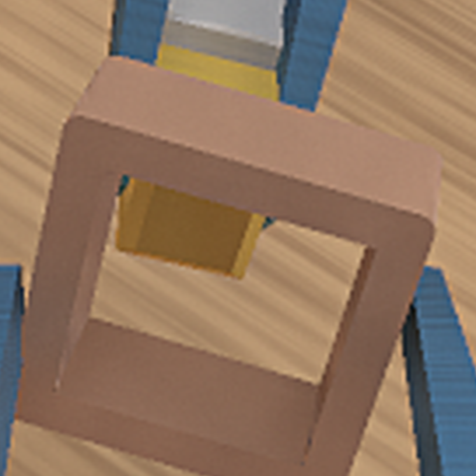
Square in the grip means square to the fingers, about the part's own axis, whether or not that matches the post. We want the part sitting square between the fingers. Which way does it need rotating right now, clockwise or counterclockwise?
It needs rotating counterclockwise, by 13.2°.
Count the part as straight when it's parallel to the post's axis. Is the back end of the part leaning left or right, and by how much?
Left, 9.2°
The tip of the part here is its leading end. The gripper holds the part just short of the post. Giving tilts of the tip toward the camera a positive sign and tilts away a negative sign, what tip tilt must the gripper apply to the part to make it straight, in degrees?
+7.2°
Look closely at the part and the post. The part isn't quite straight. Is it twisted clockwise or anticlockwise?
anticlockwise
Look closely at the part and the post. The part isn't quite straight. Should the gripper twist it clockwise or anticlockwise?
clockwise
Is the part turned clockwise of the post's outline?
No.
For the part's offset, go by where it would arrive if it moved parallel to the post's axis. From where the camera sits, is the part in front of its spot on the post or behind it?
in front
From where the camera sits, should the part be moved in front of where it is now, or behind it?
behind
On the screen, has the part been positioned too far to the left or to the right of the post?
It has been positioned too far to the right.
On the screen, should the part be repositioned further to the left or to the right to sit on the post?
It should be repositioned further to the left.
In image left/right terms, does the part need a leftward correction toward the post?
Yes
